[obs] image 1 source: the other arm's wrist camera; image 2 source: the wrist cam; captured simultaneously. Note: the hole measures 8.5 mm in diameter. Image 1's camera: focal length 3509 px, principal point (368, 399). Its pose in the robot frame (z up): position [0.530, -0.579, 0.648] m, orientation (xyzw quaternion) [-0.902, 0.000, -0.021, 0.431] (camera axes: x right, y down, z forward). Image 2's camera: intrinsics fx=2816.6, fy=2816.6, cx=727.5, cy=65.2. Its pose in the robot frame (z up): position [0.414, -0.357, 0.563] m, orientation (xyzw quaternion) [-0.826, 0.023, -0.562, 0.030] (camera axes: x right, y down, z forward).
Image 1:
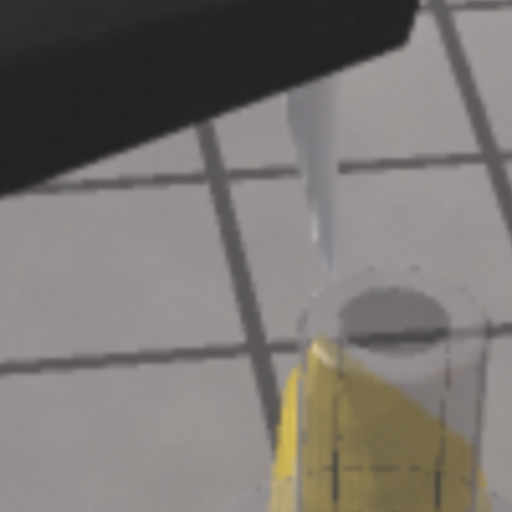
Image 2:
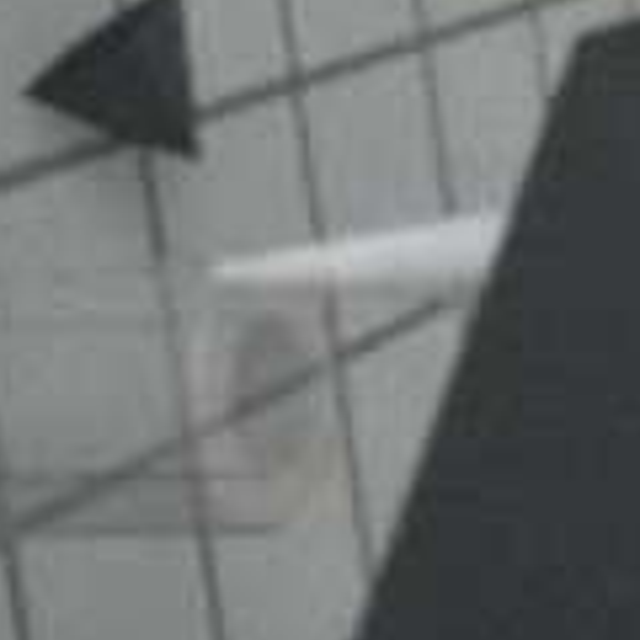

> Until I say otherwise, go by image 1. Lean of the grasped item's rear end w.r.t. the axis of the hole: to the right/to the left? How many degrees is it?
7° left
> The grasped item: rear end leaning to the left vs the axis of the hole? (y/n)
yes
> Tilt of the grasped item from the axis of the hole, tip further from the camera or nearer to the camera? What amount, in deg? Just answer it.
0°
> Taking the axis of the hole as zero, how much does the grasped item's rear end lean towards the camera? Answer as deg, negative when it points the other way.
0
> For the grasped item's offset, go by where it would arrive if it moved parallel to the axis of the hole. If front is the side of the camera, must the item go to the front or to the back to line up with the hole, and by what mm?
To the front, 6.4 mm.
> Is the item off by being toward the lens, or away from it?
Away from the lens, 6.4 mm.
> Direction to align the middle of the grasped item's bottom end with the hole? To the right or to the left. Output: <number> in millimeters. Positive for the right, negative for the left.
+5.1
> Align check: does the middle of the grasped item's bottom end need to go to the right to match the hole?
yes
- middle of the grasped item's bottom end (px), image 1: (331, 265)
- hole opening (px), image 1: (395, 321)
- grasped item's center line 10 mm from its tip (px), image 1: (318, 159)
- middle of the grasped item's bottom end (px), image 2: (219, 275)
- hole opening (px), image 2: (273, 394)
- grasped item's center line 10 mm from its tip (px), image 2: (379, 265)
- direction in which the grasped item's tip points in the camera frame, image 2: [-0.87, 0.09, 0.48]
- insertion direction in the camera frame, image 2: [-0.93, 0.08, 0.37]
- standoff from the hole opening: 0.2 mm
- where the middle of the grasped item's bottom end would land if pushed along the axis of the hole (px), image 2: (215, 275)
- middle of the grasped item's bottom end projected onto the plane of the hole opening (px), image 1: (330, 268)
